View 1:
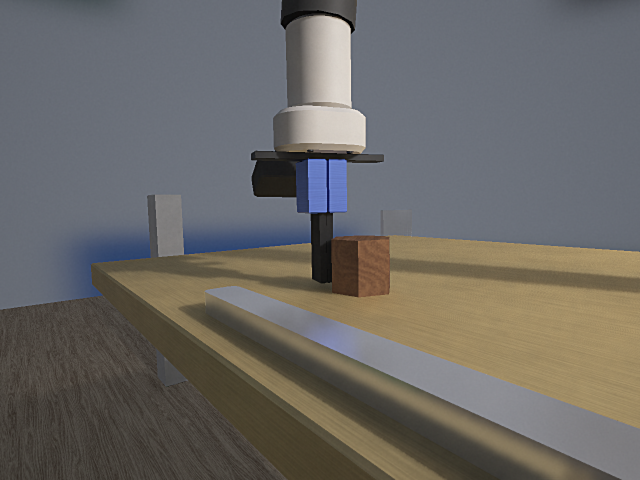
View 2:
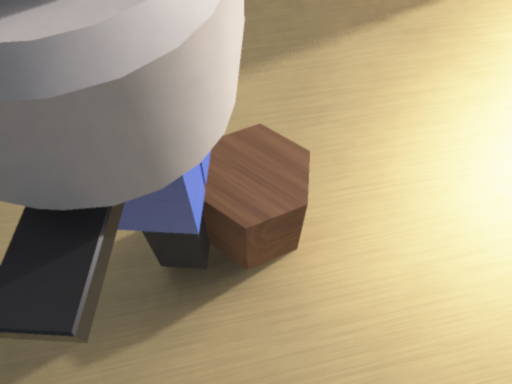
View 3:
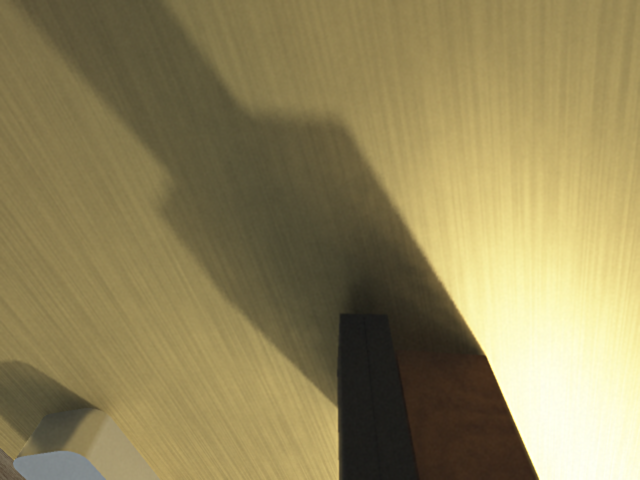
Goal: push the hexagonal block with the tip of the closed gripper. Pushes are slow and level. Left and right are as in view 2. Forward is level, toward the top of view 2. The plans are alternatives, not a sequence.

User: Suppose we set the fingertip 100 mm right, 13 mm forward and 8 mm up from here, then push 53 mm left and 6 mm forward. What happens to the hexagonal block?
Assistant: It slides along with almost no turn.

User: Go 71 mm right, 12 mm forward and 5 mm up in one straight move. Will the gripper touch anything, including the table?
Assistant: Yes

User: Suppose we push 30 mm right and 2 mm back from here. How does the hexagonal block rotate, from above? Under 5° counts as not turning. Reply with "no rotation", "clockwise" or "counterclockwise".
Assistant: counterclockwise

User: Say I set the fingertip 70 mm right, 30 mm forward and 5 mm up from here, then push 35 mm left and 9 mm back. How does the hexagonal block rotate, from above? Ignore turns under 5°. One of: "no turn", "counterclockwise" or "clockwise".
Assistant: no turn

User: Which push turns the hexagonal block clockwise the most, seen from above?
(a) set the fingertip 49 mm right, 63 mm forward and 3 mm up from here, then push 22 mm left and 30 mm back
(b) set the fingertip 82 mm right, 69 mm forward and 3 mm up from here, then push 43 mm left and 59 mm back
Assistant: (b)
